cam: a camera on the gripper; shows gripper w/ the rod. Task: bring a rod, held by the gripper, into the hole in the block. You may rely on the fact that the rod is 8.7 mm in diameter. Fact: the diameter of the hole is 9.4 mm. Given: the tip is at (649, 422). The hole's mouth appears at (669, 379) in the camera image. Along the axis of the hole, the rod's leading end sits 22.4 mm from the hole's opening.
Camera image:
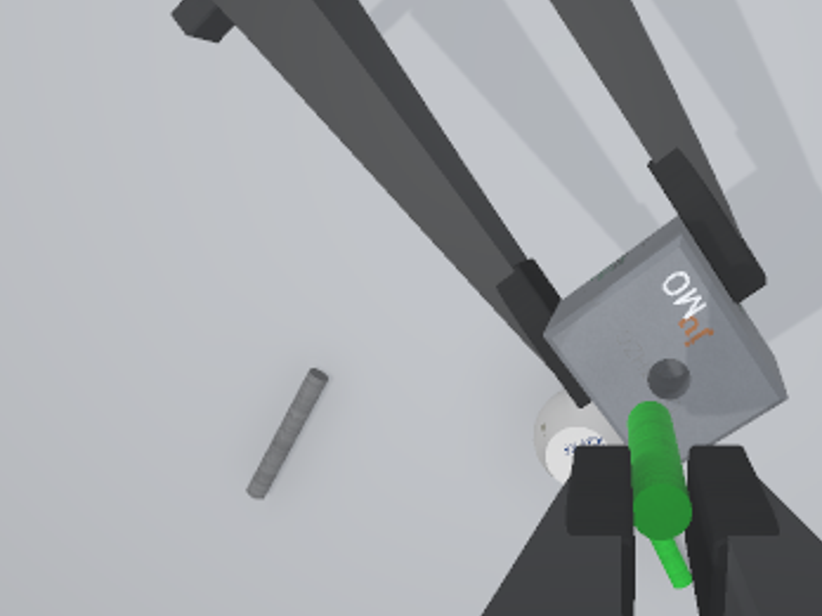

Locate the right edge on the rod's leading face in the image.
(671, 423)
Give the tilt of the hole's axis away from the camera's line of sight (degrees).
19
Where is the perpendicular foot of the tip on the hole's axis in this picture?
(667, 416)
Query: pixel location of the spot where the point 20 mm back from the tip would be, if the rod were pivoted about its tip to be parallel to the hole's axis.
(645, 464)
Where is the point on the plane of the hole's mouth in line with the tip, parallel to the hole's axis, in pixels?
(653, 385)
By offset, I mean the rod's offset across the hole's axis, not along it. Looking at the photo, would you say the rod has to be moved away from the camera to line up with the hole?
No
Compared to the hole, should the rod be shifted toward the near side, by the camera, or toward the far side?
Toward the near side, 1.5 mm.
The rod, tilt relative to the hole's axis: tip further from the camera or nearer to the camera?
further
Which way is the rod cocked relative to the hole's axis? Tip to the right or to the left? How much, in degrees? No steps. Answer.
4 degrees left
